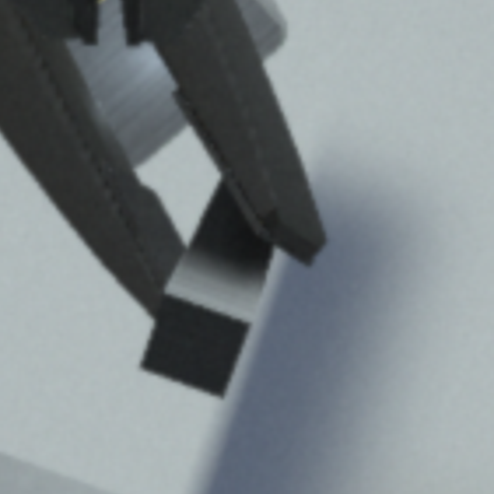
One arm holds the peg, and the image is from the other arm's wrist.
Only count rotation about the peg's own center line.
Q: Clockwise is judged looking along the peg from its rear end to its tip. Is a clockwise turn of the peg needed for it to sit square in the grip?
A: no

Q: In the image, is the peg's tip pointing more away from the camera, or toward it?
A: toward

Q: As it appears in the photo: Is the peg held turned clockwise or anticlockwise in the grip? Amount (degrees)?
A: 27 degrees anticlockwise

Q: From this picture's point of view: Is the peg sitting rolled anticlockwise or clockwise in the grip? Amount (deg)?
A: 27 degrees anticlockwise

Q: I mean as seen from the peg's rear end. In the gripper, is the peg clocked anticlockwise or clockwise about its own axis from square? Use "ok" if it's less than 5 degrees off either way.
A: clockwise
